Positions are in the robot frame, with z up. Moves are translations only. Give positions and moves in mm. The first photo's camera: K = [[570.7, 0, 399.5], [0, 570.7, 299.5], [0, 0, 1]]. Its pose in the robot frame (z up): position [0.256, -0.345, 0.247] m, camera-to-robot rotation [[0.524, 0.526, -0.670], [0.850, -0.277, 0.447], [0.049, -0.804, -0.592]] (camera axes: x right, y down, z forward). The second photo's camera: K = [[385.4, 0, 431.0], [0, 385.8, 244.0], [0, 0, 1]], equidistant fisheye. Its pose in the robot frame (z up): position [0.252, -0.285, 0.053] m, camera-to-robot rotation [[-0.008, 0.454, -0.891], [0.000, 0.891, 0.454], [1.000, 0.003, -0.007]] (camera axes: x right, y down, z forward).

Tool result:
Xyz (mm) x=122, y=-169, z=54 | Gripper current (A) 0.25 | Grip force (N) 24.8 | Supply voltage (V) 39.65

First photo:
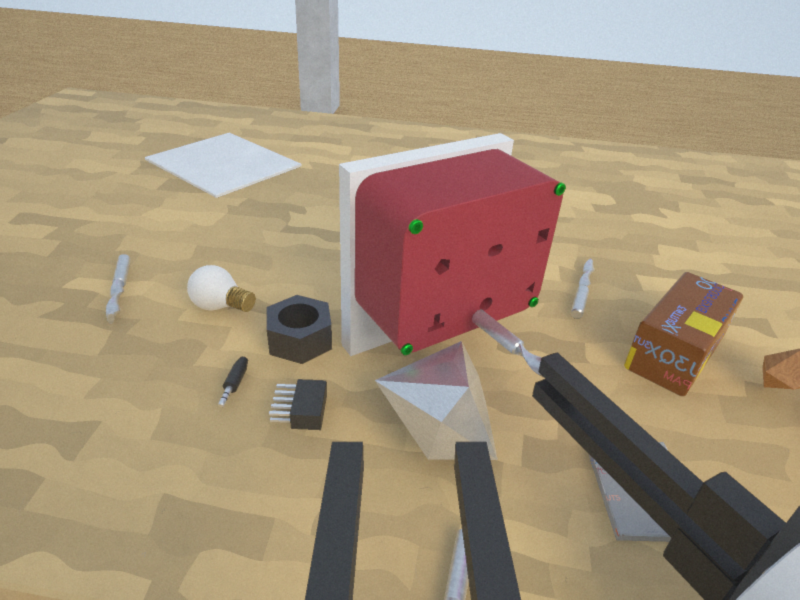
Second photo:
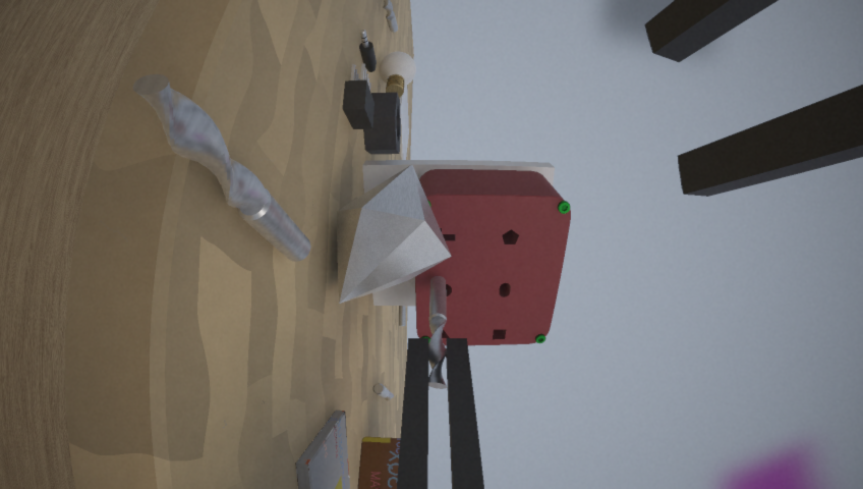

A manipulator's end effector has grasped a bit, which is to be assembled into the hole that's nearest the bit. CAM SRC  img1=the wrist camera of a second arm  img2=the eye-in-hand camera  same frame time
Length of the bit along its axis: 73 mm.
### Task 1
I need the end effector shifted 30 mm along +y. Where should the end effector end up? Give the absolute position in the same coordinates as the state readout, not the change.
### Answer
x=122, y=-139, z=54
